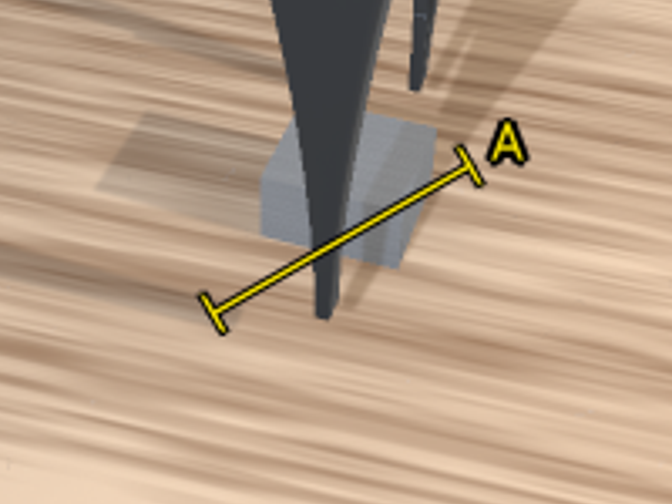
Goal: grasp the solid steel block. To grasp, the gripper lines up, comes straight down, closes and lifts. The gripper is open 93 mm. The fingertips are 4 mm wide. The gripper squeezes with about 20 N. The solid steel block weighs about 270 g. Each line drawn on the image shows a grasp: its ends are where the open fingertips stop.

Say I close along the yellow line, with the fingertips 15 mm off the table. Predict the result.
It slips out as the fingers close.
